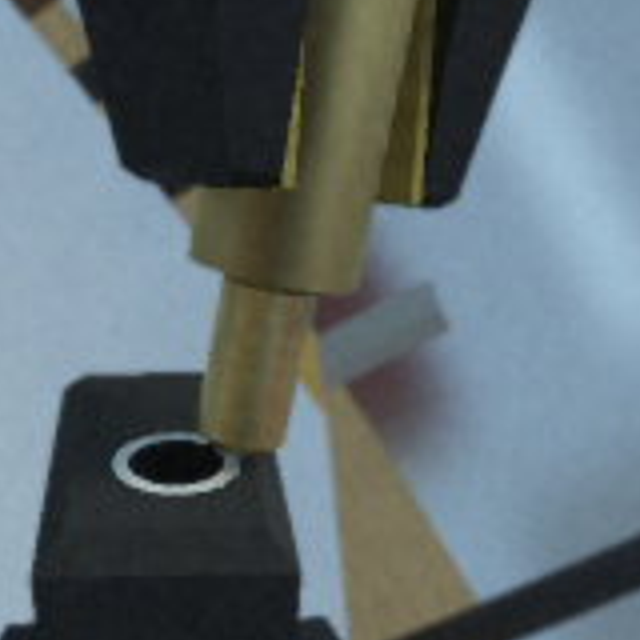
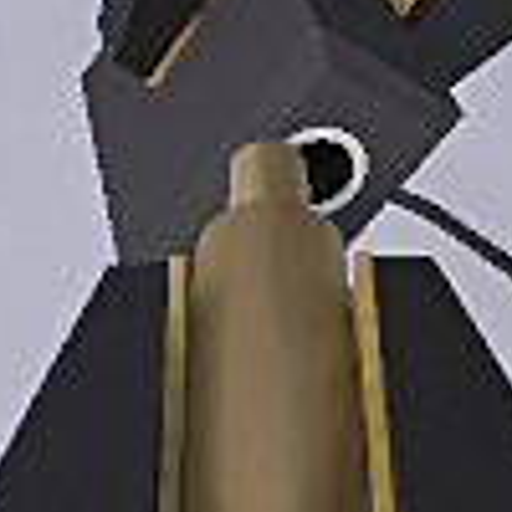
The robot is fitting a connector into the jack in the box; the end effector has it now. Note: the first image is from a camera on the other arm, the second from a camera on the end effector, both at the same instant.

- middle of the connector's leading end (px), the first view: [237, 445]
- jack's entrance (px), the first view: [176, 462]
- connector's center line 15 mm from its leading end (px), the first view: [285, 202]
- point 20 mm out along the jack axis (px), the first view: [170, 128]
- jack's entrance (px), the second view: [315, 172]
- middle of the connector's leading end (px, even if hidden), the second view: [268, 166]
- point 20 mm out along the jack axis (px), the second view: [396, 355]
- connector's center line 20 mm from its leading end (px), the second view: [272, 355]
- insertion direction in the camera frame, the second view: [-0.21, -0.64, 0.74]
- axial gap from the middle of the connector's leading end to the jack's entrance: 1 mm
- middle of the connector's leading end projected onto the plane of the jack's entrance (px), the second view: [266, 162]
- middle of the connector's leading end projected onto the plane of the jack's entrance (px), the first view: [237, 453]
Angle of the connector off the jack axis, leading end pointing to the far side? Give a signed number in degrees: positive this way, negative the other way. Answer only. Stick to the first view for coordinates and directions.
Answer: -7.2
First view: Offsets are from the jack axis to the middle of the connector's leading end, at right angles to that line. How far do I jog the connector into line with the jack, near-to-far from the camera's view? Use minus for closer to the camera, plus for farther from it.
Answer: -1 mm
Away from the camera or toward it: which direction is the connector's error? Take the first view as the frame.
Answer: Away from the camera.
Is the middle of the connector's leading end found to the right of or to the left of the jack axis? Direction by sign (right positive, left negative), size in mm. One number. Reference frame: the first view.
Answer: 4
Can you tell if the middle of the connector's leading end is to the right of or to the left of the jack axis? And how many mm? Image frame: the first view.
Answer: right, 4 mm
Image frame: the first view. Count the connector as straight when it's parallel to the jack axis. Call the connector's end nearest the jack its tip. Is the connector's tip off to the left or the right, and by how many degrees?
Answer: The left, 9.7°
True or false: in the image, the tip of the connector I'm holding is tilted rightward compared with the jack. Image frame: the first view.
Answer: False
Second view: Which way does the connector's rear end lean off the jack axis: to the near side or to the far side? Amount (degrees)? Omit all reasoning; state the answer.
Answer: near side, 4.9°
